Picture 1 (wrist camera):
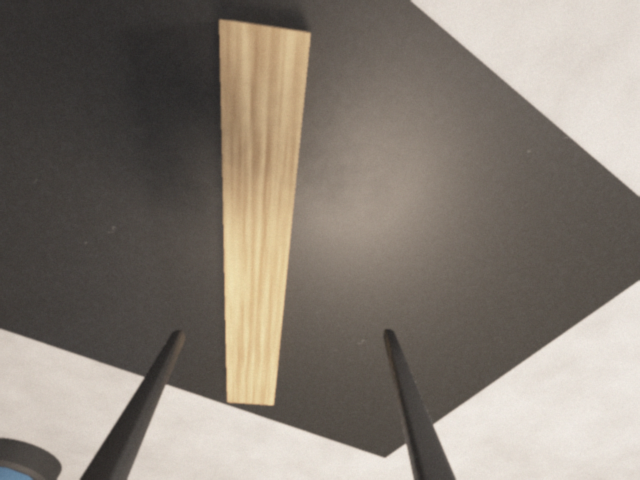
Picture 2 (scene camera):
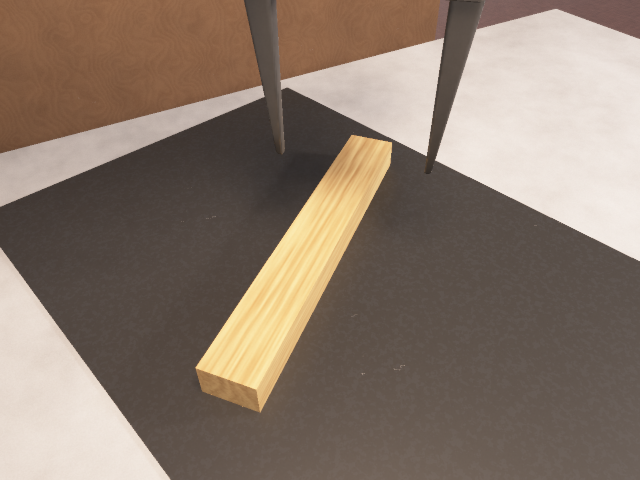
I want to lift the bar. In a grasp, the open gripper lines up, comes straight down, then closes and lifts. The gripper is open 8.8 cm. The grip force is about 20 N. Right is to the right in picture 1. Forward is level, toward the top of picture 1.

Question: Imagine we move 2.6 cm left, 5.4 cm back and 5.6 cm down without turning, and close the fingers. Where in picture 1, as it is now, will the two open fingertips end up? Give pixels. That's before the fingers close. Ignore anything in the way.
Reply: [189, 326] and [322, 326]

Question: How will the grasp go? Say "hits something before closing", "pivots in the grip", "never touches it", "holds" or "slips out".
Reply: holds

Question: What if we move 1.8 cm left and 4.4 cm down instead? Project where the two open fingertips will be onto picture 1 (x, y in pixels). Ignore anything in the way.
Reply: [177, 273] and [338, 272]

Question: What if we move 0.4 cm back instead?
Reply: [186, 340] and [382, 339]

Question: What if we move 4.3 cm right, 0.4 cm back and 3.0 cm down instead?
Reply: [287, 294] and [455, 294]

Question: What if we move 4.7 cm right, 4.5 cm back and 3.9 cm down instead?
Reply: [298, 336] and [443, 335]

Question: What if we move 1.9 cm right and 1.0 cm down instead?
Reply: [231, 317] and [420, 316]

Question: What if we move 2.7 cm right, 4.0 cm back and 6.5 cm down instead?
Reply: [269, 300] and [401, 300]

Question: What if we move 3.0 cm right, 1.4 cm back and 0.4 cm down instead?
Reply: [257, 347] and [441, 346]

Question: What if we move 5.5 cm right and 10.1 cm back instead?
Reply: [312, 451] and [458, 450]
